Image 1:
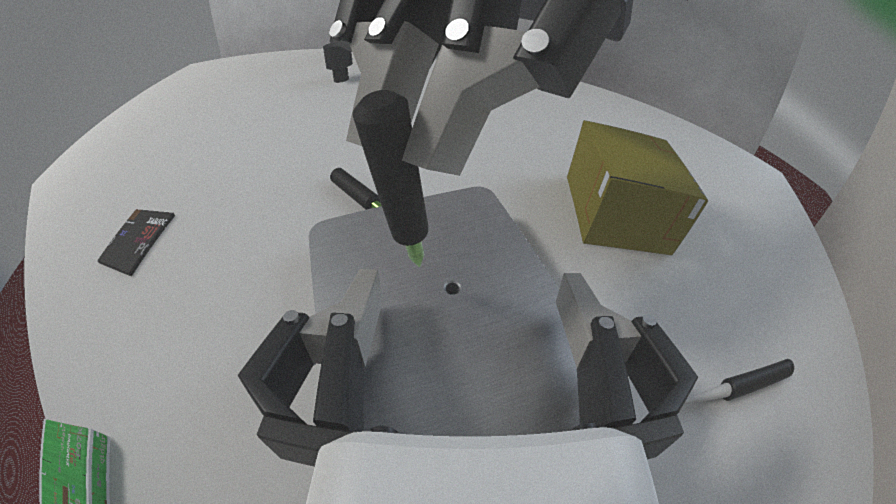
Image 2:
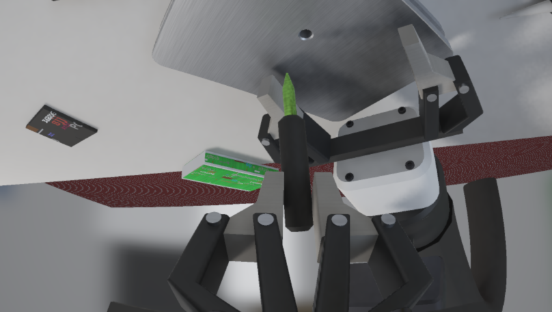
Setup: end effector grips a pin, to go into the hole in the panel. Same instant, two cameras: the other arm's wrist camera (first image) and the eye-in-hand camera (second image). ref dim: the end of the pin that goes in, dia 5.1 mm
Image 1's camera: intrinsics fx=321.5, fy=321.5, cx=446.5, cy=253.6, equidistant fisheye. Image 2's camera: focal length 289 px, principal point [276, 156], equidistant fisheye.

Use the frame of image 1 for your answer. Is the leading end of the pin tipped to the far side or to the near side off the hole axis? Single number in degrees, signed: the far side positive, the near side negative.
10.2

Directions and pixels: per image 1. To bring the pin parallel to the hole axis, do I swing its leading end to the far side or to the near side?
near side

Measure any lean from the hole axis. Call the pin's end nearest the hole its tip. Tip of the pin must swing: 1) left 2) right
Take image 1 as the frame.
1

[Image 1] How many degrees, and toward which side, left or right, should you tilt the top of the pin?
4.3 degrees, right

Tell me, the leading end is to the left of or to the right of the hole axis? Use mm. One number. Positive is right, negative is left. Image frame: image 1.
-12

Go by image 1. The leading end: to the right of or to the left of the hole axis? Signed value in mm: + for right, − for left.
-12

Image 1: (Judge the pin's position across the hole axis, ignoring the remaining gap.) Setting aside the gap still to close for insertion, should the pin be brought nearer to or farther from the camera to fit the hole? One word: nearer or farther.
farther

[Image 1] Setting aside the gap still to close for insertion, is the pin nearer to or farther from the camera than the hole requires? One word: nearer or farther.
nearer

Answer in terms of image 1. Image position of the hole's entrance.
[452, 287]

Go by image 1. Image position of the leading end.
[419, 266]

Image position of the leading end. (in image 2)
[286, 73]

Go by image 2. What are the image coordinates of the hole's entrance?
[305, 34]

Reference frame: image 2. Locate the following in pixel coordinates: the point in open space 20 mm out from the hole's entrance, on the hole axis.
[309, 69]

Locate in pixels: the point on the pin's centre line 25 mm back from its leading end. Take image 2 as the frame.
[291, 129]

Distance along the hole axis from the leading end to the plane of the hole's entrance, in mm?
15 mm

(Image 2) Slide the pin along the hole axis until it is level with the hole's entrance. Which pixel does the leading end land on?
[285, 47]

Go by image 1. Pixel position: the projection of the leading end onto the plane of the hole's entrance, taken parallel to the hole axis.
[421, 290]

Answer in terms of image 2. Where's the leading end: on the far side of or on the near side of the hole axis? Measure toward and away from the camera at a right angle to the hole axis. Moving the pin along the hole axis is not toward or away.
far side

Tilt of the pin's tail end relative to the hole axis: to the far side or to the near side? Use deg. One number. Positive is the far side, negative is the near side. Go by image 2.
10.9

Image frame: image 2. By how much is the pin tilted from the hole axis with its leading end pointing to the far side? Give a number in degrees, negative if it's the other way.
-10.9
